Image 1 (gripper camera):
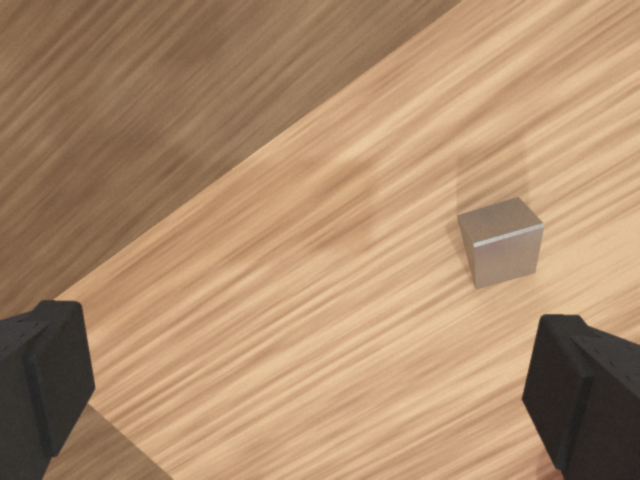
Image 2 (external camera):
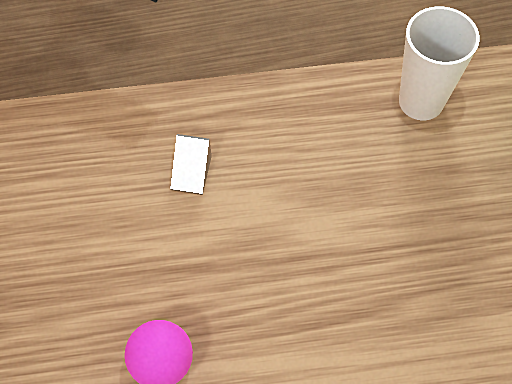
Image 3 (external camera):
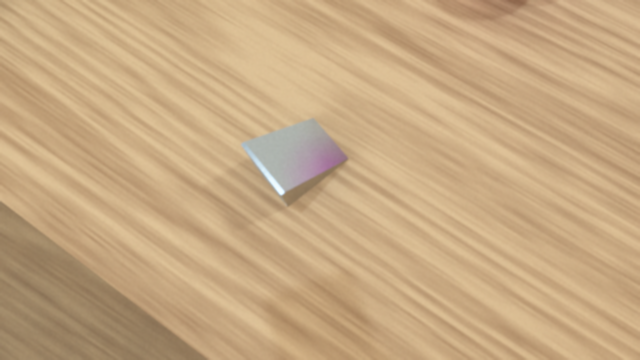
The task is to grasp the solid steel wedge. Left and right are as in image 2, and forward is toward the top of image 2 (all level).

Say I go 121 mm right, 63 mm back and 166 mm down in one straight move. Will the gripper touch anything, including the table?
No
